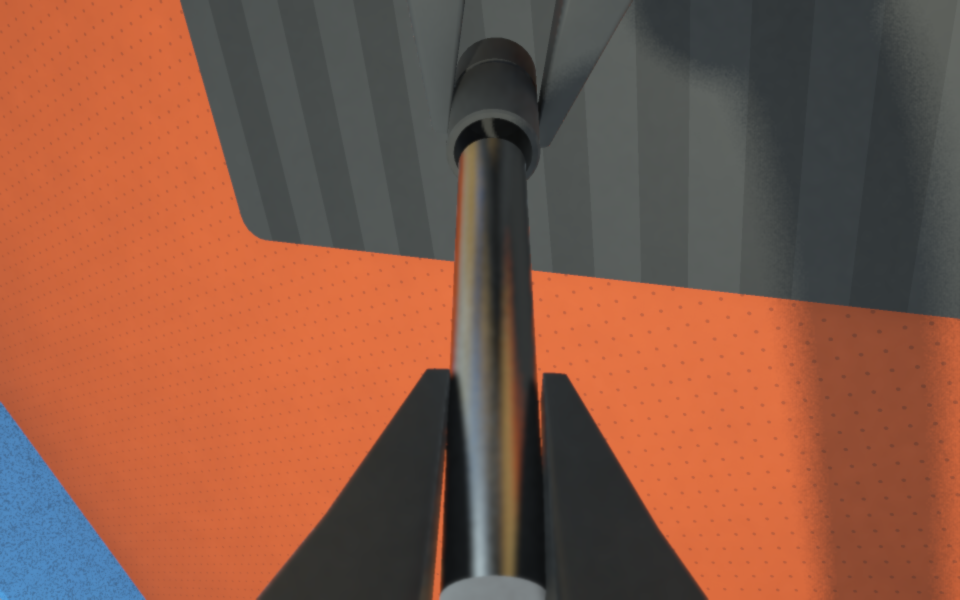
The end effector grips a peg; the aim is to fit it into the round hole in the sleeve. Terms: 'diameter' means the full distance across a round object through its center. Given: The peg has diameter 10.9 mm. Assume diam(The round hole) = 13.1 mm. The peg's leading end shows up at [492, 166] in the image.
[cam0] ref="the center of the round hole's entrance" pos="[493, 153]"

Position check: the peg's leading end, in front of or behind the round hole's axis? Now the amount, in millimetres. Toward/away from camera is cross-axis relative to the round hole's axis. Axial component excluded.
Behind, 0.4 mm
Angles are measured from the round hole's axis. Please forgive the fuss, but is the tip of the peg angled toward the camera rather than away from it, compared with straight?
Yes
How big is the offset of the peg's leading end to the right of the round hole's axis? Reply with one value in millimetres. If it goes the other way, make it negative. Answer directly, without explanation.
-0.1
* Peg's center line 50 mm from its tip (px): [493, 419]
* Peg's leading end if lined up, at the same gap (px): [492, 163]
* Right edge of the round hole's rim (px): [532, 155]
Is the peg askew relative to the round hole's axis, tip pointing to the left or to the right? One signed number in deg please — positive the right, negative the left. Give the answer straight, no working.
-1
